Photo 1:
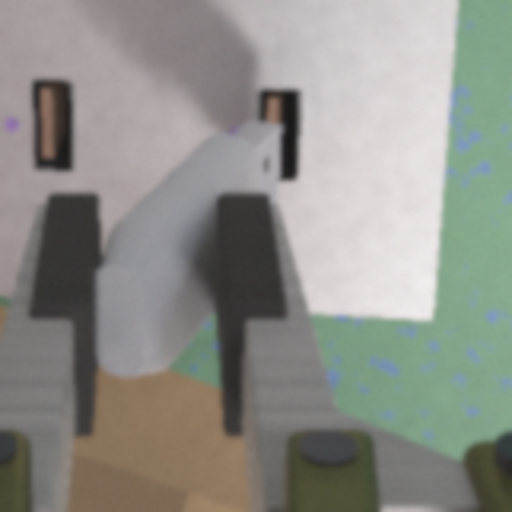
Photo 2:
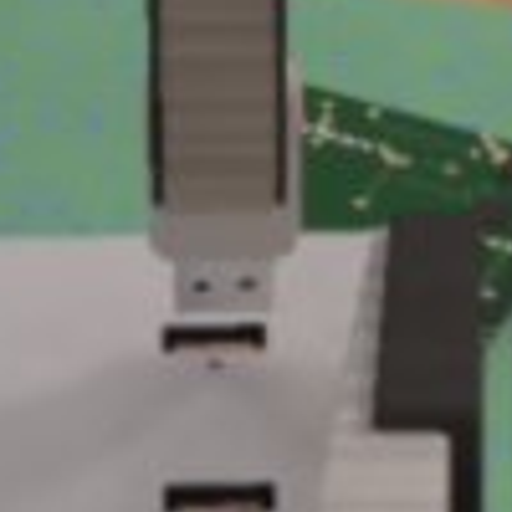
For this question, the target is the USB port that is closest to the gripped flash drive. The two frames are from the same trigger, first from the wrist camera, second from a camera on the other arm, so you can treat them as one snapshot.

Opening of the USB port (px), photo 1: (279, 135)
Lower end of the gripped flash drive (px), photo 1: (262, 166)
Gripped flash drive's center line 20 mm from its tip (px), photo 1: (206, 227)
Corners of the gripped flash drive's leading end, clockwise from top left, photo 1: (247, 119), (281, 124), (278, 213), (244, 207)
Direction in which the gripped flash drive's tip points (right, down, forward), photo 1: [0.38, -0.36, 0.85]
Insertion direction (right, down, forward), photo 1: [0.12, -0.40, 0.91]
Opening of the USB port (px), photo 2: (213, 337)
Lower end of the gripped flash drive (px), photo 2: (224, 298)
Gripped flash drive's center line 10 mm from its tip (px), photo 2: (223, 248)
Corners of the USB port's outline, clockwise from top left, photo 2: (161, 325), (265, 323), (266, 350), (161, 352)
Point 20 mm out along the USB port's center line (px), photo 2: (212, 205)
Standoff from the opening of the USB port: 7 mm
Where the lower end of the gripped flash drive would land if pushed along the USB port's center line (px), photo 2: (225, 346)
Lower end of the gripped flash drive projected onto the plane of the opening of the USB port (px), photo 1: (265, 144)
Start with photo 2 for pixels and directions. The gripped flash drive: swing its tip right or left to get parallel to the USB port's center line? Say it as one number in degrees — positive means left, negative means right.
0
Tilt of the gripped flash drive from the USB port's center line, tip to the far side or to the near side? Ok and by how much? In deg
16 deg to the far side
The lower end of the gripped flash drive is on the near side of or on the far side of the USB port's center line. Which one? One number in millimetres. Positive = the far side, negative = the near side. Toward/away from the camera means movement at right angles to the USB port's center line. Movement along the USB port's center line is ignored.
-2
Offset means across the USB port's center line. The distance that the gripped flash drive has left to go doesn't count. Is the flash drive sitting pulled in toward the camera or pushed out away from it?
Pulled in toward the camera, 2 mm.
